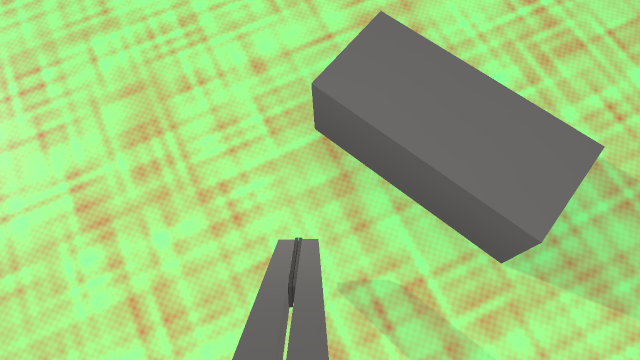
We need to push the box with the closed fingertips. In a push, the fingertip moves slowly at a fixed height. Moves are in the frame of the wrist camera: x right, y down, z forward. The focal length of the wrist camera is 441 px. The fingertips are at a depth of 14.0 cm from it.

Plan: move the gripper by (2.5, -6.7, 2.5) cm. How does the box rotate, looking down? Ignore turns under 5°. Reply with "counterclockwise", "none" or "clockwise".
clockwise

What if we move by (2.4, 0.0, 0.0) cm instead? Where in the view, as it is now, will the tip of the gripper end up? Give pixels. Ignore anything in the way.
(376, 246)

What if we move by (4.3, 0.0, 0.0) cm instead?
(435, 246)

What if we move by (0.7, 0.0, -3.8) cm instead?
(320, 271)
